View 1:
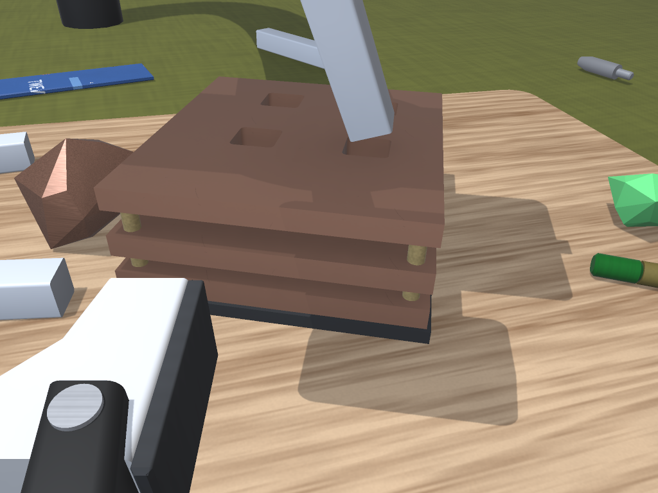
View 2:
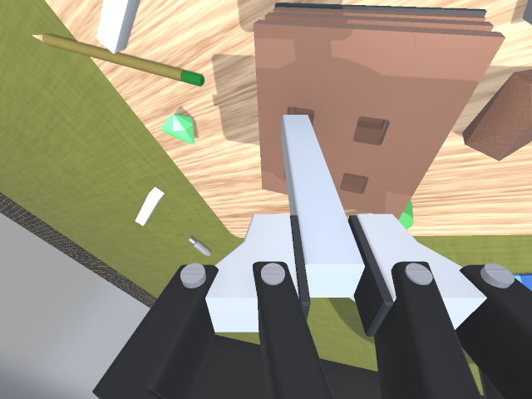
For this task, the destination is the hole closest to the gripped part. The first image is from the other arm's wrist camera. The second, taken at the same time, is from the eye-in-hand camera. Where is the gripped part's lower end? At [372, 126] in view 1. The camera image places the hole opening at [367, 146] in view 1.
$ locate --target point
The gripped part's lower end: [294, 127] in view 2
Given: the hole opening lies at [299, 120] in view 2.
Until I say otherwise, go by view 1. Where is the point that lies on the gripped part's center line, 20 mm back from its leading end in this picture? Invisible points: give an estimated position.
[353, 67]
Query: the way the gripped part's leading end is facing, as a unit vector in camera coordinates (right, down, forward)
[0.32, 0.72, 0.61]
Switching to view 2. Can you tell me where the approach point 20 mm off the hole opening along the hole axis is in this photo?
[290, 141]
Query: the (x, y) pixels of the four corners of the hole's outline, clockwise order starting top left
[287, 106], [314, 109], [311, 134], [286, 130]
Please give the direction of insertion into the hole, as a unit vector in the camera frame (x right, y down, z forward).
[0.32, -0.70, 0.64]
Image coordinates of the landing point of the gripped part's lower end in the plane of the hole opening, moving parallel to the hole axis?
[297, 120]
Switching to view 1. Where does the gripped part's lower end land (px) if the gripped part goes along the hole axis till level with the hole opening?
[371, 146]
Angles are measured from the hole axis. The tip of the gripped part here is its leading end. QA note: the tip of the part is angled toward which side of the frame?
Right
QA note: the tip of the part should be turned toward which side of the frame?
Left
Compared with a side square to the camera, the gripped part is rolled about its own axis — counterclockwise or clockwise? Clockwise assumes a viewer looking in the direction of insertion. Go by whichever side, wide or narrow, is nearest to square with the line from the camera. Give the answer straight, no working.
Clockwise
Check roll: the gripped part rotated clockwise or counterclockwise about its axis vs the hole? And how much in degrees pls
0°
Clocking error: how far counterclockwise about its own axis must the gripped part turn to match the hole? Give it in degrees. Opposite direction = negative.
0
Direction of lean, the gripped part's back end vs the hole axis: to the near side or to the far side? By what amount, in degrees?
8° to the near side
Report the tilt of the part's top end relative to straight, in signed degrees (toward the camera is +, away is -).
+8°
